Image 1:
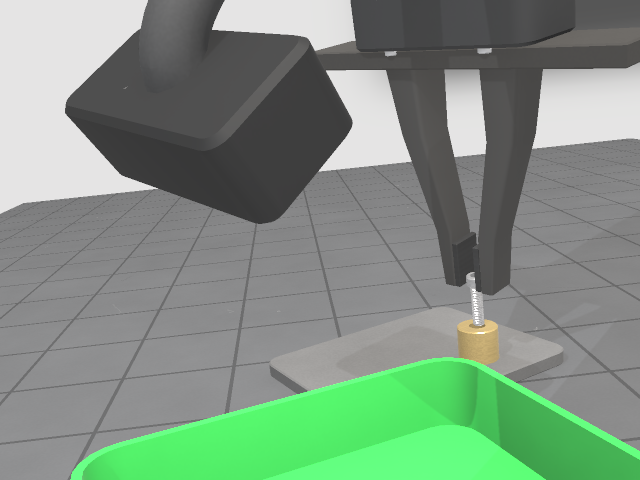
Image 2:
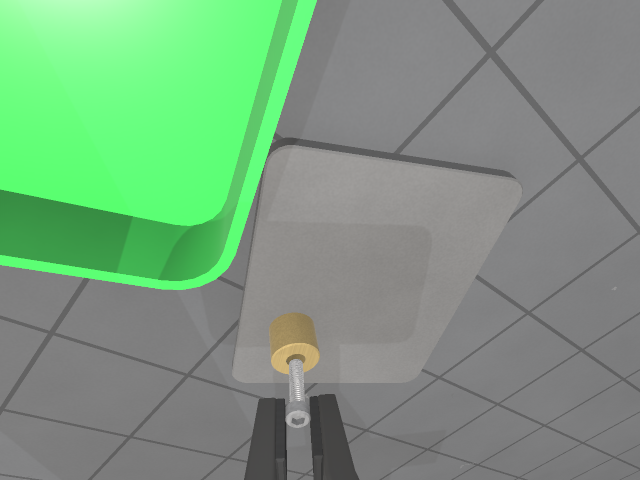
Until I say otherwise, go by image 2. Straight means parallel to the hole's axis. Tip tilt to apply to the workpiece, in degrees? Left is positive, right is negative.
+3.7°
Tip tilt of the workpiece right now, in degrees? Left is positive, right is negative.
-3.7°
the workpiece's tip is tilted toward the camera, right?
no
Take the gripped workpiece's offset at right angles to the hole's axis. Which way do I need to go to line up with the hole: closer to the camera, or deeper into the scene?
Closer to the camera.
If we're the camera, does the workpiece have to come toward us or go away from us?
toward us
